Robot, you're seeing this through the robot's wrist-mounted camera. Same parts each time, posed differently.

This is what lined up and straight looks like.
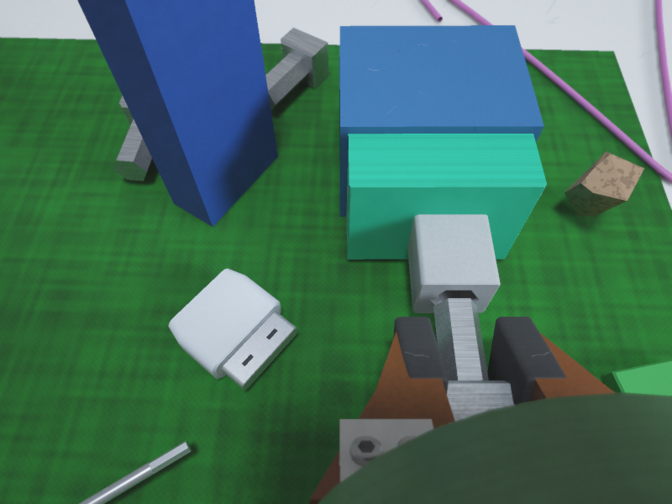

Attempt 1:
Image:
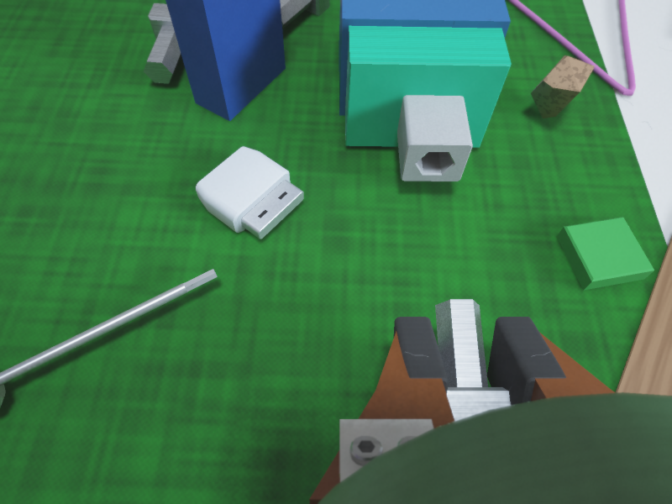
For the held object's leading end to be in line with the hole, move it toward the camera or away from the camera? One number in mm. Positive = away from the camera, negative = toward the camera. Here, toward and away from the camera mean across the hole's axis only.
4.9
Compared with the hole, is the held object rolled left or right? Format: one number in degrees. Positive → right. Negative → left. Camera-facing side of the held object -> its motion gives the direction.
-1
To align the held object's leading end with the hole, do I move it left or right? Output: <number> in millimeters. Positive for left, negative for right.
1.0
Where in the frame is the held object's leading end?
x=457, y=305
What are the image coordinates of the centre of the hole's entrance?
x=435, y=163
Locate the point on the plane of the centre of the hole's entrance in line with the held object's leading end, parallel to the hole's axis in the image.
x=437, y=153

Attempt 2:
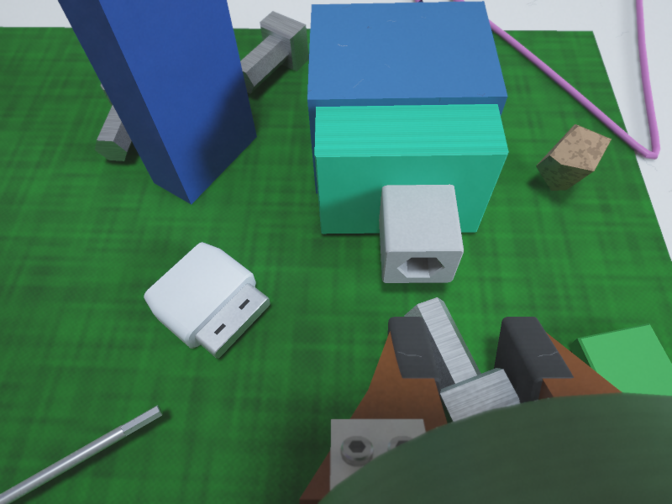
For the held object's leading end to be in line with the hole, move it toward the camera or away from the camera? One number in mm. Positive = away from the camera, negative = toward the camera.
-1.9
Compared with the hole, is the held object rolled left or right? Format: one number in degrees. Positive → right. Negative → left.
1
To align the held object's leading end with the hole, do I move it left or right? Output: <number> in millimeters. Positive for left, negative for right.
-0.2
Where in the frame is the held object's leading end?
x=424, y=308
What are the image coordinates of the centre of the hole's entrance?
x=421, y=267
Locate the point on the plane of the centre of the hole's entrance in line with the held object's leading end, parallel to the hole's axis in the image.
x=420, y=271

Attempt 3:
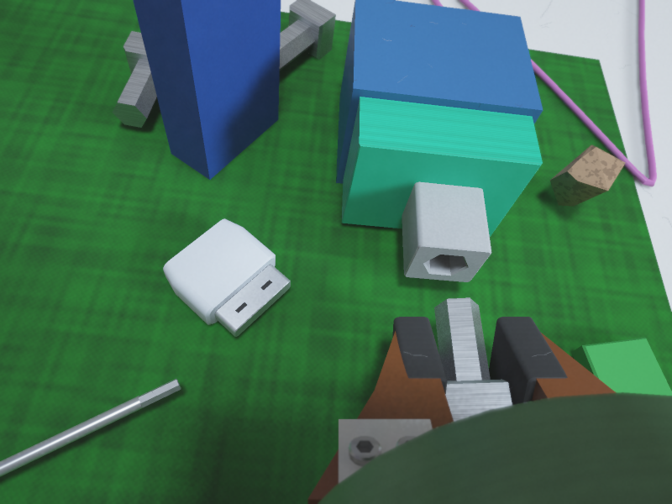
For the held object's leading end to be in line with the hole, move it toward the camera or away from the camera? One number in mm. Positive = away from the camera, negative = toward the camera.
0.8
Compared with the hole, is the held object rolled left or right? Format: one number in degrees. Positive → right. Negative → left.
-13
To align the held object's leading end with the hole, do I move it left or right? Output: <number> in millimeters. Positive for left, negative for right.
1.8
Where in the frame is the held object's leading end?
x=456, y=306
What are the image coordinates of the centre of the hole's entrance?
x=445, y=265
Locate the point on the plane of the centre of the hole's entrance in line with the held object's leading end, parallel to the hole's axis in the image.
x=452, y=263

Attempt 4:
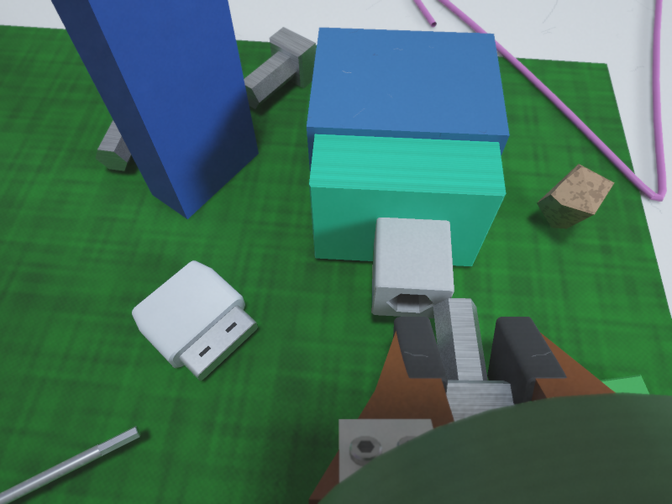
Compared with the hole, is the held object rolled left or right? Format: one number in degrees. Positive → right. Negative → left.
3
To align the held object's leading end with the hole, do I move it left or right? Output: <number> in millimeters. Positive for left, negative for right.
11.9
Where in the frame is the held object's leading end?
x=454, y=306
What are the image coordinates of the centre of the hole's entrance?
x=410, y=303
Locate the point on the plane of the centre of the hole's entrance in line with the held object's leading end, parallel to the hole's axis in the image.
x=454, y=304

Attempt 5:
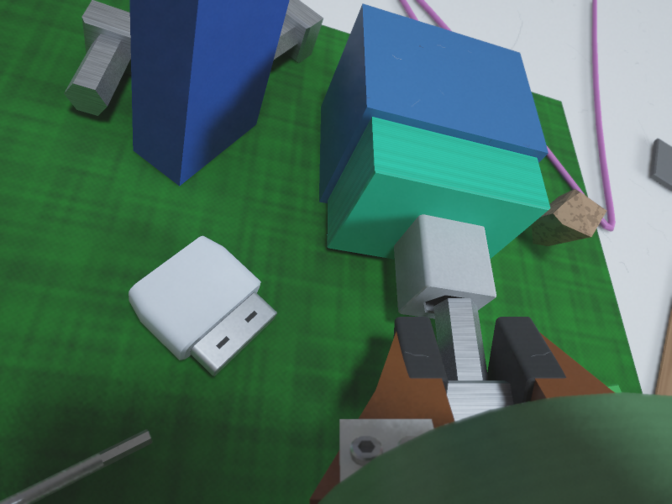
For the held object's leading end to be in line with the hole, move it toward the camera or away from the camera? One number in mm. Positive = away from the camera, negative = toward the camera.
-0.8
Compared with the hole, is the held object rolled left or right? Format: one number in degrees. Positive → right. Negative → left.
-18
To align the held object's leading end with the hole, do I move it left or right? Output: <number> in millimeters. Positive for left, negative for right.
2.5
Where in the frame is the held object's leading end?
x=455, y=306
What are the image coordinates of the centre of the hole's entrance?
x=445, y=305
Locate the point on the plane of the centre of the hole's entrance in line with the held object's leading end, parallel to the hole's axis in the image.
x=455, y=305
